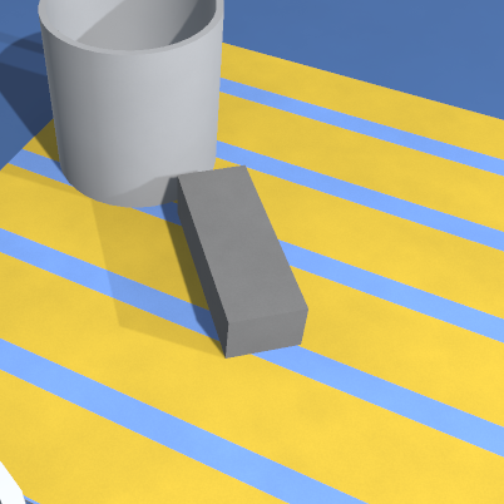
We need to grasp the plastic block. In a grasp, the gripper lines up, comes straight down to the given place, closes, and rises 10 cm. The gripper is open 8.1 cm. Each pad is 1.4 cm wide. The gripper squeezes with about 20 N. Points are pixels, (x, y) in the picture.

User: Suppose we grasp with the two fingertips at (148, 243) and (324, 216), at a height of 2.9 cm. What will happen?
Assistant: The fingers miss it, and close on air.
